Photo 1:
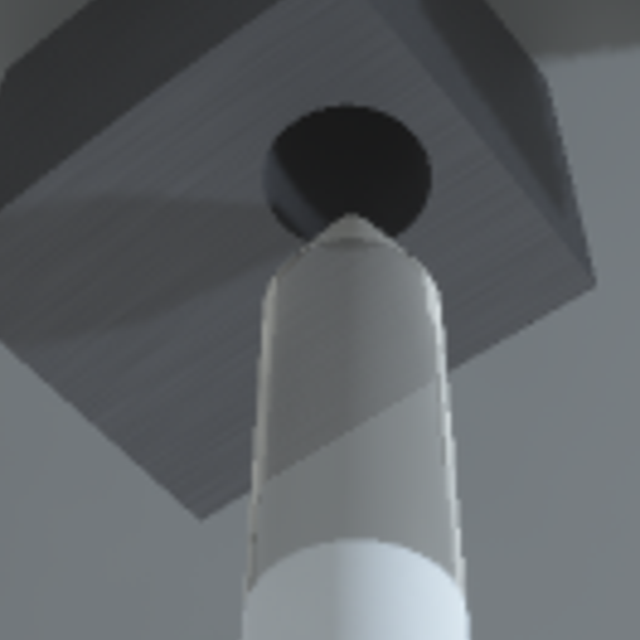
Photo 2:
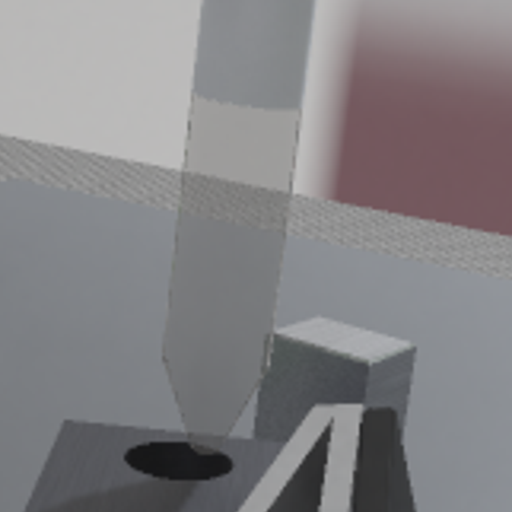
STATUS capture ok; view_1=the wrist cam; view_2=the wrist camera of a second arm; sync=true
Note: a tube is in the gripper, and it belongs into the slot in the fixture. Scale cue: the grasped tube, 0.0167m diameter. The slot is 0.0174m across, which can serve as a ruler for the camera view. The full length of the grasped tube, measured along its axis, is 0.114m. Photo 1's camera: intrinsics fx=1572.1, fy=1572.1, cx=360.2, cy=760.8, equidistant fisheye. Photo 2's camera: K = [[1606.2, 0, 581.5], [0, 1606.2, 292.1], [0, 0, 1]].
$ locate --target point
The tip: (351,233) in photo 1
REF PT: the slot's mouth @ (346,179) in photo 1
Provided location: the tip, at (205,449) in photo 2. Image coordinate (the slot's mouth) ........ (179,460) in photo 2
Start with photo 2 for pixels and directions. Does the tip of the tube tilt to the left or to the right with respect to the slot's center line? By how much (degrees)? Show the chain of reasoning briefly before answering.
Tip at (205,449)
50 mm back along its center line: (242,144)
If it were straight, that would be at (242,144)
The difference has a component of 0.0 px to the left
At about 6.67 px/mm, that's 0.0 / 6.67 = 0.0 mm
Its rear end leans asin(0.0 / 50) = 0° that way
So: 0°
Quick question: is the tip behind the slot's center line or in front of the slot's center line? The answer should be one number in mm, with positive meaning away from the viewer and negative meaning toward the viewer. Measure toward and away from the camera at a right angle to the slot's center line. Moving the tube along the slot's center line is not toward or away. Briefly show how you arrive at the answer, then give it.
Photo 2: tip at (205,449), slot at (179,460)
Photo 1: tip at (351,233), slot at (346,179)
Let g be the gap along the axis, d the offset away from photo 2's camera, and s the offset to the right in photo 2
s ≈ 3.9 mm
In photo 2 it looks 2.1 mm out along the axis: 0.93 g + 0.36 d = 2.1
In photo 1 it looks 0.5 mm across the axis (right is positive): 0.78 d + 0.63 s = 0.5
Solving: g = 3.2 mm, d = -2.5 mm
So: -2.5
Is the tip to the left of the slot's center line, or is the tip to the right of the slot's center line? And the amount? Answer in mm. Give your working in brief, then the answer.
Tip at (205,449), slot at (179,460)
Gap along the axis ≈ 3.2 mm
Pushed straight in, it lands at (202,468)
Its miss has a component of 24.5 px to the right
Scale that way ≈ 6.35 px/mm
Offset = 24.5 / 6.35 = 3.9 mm
So: Right, 3.9 mm
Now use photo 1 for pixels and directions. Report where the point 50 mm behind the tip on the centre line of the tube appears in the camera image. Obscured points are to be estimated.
(354,560)
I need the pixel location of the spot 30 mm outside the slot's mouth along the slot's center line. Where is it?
(347,343)
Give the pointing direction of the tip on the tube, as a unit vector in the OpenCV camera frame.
[-0.01, -0.76, 0.65]
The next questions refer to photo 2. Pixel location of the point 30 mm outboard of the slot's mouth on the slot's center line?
(200,282)
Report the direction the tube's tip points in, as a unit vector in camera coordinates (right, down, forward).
[-0.17, 0.96, 0.23]
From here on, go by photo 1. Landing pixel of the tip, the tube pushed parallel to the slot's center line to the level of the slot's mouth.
(351,217)
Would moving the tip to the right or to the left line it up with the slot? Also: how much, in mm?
Left, 0.5 mm
